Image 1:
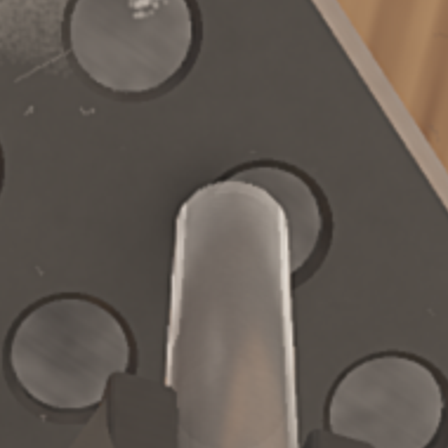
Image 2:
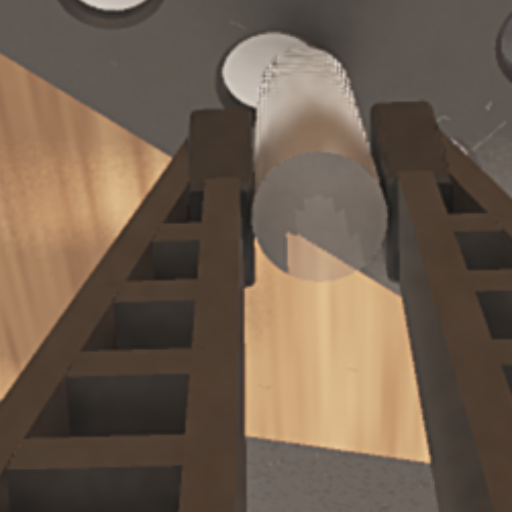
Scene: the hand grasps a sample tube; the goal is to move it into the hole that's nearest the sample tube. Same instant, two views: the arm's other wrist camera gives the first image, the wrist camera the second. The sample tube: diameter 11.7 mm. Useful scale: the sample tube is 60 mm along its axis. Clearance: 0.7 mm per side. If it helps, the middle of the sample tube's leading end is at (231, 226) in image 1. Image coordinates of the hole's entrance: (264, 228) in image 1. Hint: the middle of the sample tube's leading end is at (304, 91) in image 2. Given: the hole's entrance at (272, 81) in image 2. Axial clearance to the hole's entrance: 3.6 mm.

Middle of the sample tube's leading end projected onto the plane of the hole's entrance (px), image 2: (303, 77)
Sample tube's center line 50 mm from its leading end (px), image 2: (315, 188)
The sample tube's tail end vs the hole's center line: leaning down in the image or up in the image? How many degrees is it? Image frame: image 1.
Down, 20 degrees
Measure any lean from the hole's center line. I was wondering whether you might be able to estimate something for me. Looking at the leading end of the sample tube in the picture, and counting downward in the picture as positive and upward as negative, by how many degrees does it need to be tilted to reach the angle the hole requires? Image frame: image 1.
+20°
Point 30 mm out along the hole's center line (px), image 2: (279, 217)
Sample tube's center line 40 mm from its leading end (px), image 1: (229, 445)
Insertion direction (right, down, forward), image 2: [0.03, -0.49, 0.87]
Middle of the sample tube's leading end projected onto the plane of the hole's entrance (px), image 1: (228, 222)
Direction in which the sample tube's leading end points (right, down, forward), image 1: [0.08, -0.52, 0.85]
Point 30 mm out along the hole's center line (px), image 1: (301, 276)
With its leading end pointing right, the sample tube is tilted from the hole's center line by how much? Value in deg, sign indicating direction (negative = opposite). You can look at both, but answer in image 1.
5
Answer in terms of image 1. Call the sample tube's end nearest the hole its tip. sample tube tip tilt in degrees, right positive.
5
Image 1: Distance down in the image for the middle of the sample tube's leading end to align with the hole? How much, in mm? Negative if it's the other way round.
0.7
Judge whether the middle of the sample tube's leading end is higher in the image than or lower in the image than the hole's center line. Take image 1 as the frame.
Higher
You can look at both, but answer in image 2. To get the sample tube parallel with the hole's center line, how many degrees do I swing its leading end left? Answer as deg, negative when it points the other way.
0
